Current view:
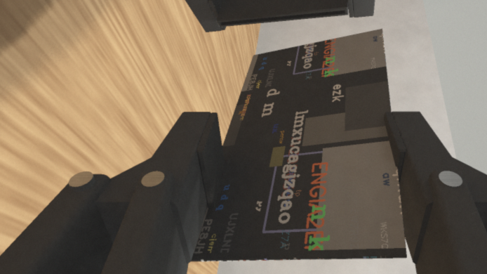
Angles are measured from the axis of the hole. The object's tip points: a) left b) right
b

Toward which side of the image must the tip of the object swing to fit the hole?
Left

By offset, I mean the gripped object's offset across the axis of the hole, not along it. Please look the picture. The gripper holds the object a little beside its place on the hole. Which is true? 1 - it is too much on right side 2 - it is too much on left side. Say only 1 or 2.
1

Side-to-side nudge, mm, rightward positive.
-15 mm

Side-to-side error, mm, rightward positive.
15 mm

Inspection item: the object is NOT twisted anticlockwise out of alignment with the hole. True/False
False

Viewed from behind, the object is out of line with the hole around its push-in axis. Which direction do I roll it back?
Clockwise

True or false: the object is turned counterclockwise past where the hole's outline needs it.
True

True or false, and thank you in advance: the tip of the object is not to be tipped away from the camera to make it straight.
True

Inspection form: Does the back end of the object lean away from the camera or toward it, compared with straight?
The back end leans 9.4° toward the camera.

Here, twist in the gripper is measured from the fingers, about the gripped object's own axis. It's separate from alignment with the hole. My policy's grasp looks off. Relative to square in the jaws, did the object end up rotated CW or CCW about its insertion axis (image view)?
CCW
